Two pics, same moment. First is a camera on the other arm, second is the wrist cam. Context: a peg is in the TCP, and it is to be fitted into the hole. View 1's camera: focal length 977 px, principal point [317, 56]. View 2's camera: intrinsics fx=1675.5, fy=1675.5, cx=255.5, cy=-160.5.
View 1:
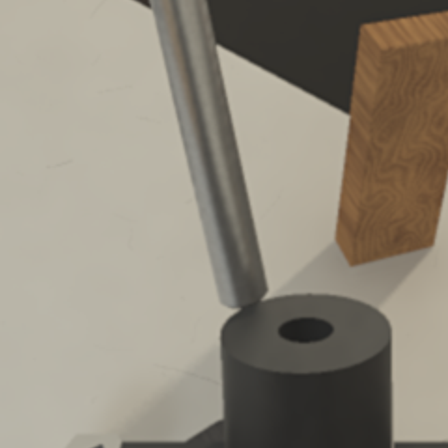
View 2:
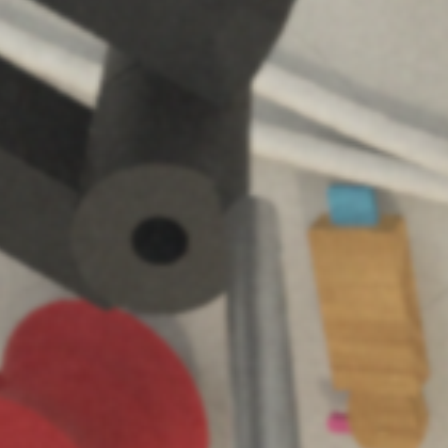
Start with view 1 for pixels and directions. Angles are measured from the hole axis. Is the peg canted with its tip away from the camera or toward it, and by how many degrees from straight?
Tip away from the camera, 2°
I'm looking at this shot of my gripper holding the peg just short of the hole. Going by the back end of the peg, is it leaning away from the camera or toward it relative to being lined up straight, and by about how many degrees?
Toward the camera, 2°
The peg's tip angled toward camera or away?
away
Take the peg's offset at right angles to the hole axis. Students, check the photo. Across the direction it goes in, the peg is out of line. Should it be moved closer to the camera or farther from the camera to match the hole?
Closer
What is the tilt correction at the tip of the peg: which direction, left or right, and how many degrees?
Left, 9°
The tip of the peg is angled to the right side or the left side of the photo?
It is angled to the right side.
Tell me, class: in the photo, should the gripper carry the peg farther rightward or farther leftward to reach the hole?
It should carry it farther rightward.
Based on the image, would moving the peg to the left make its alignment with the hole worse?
Yes
